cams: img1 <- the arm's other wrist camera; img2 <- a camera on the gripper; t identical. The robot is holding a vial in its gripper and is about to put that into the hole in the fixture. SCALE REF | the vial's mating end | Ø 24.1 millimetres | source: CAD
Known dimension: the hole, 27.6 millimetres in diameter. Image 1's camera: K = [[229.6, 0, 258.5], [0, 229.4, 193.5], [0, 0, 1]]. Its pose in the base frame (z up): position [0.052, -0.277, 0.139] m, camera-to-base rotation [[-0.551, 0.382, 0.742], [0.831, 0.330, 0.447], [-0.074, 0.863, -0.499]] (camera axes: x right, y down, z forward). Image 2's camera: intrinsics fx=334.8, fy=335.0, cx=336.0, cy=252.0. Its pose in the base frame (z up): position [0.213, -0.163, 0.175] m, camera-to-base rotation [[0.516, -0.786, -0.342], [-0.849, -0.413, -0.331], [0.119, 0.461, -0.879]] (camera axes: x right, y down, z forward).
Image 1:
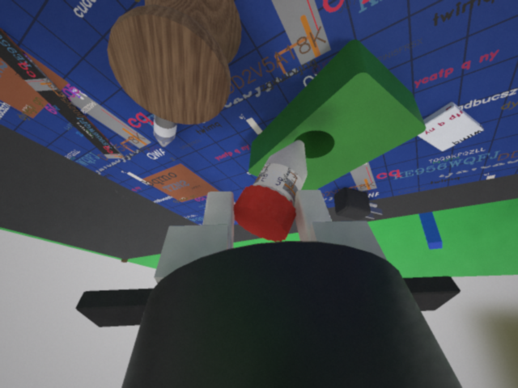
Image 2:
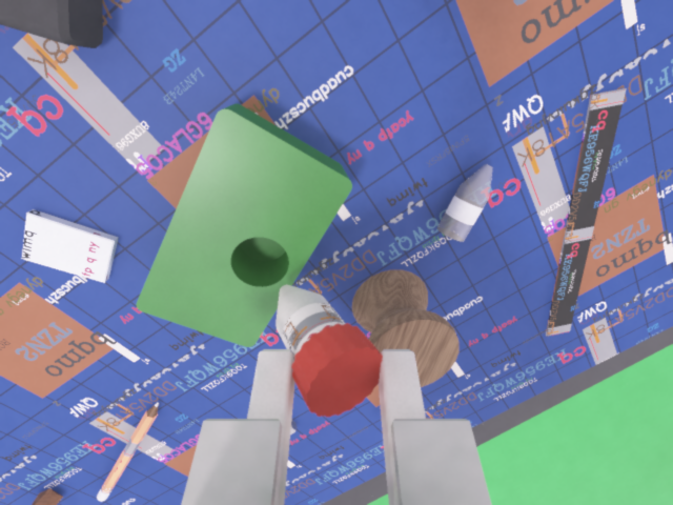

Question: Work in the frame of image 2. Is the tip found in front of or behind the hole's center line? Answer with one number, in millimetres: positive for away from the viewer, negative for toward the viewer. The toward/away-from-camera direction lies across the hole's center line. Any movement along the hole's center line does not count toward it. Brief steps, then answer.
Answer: Image 2: tip at (285,290), hole at (260,262)
Image 1: tip at (299,143), hole at (313,145)
Let g be the gap along the axis, d the offset away from image 2's camera, and s the offset to the right in image 2
s ≈ 13.1 mm
In image 2 it looks 11.0 mm out along the axis: 0.49 g + 0.87 d - 0.07 s = 11.0
In image 1 it looks -1.7 mm out along the axis: 0.75 g - 0.6 d - 0.29 s = -1.7
Solving: g = 9.5 mm, d = 8.4 mm
Answer: 8.4
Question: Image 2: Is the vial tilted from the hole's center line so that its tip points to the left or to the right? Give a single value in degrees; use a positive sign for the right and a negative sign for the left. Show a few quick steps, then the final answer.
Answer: Tip at (285,290)
50 mm back along its center line: (333,362)
If it were straight, that would be at (283,371)
The difference has a component of 49.8 px to the right
At about 2.82 px/mm, that's 49.8 / 2.82 = 17.7 mm
Its rear end leans asin(17.7 / 50) = 21° that way, so its tip points to the left
Answer: -21
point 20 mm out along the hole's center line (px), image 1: (314,169)
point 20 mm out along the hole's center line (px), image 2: (256,285)
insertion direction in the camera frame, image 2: [-0.12, -0.46, 0.88]
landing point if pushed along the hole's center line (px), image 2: (285,279)
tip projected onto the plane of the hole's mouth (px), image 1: (299,132)
